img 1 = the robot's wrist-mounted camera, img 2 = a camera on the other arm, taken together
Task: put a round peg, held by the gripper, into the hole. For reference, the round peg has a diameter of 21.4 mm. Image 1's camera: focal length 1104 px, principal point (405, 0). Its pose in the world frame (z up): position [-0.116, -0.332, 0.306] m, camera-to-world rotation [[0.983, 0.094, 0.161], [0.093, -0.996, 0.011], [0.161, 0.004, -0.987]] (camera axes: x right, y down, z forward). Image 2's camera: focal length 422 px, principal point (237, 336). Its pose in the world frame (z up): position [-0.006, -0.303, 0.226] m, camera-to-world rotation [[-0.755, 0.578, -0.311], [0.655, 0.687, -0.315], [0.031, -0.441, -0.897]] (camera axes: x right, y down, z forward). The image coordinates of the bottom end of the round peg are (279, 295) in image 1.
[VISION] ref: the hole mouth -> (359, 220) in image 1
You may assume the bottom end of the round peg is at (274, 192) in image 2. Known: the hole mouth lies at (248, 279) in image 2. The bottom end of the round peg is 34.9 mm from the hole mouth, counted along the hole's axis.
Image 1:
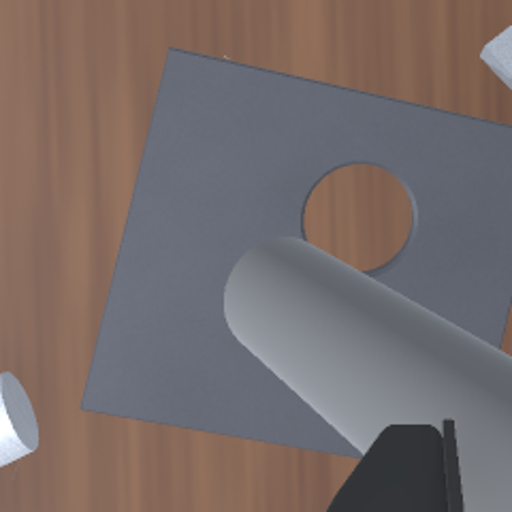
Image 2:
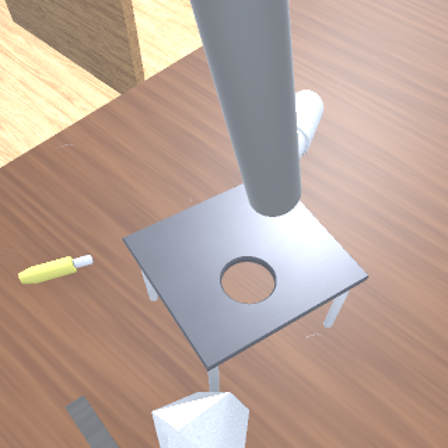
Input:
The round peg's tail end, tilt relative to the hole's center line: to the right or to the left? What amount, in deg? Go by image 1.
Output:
Right, 17°
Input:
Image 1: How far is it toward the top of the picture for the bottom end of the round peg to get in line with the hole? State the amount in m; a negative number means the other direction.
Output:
0.0061
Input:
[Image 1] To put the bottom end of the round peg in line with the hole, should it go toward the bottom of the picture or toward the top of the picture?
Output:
Up
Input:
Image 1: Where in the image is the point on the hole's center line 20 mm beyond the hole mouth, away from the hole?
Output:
(371, 240)
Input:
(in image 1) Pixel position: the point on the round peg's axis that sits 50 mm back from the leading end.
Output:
(401, 382)
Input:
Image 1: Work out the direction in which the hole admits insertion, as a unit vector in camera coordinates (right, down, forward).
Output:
[-0.16, 0.00, 0.99]
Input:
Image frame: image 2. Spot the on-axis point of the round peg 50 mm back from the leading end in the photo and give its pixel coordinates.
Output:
(256, 93)
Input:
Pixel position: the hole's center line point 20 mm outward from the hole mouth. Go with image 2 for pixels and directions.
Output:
(250, 251)
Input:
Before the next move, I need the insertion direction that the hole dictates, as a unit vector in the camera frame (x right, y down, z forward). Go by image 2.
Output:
[-0.03, 0.44, 0.90]
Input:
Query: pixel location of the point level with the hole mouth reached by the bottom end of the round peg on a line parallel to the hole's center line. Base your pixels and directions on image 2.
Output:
(266, 247)
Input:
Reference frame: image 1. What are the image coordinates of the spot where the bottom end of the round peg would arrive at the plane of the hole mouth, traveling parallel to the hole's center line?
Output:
(271, 251)
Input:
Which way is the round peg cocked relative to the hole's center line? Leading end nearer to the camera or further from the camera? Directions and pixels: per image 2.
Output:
Further
